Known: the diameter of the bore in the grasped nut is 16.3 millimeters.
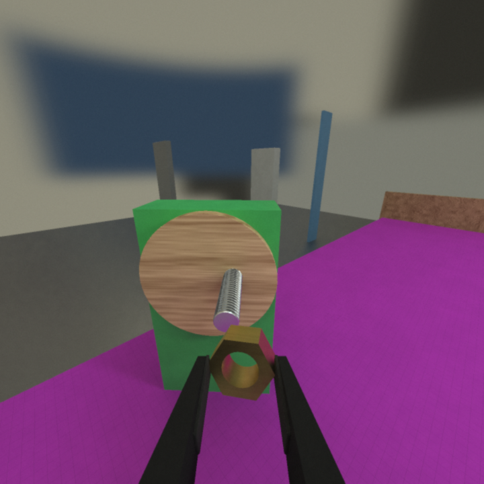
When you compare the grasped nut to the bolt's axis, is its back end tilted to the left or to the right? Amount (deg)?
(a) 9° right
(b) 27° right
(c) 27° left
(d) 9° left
d
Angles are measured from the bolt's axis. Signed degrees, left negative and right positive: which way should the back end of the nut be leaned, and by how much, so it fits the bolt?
+9°
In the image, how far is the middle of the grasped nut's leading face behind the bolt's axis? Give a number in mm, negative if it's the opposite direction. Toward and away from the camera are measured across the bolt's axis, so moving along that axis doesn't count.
-3
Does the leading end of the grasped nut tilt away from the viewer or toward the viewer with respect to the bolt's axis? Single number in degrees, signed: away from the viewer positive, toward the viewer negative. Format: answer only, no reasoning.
+14
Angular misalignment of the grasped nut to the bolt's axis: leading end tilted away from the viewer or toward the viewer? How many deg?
14° away
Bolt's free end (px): [226, 322]
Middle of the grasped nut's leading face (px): [245, 351]
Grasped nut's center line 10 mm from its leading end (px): [241, 364]
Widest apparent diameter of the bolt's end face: 25 px
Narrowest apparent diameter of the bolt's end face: 20 px
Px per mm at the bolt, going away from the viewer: 1.4
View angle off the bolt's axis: 41°
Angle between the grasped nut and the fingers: 21°
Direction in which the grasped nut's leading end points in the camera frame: [0.18, -0.09, 0.98]
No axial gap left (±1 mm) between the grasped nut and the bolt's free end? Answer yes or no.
No
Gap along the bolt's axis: 22 mm
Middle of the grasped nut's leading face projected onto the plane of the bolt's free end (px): [246, 320]
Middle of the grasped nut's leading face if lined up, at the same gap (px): [221, 353]
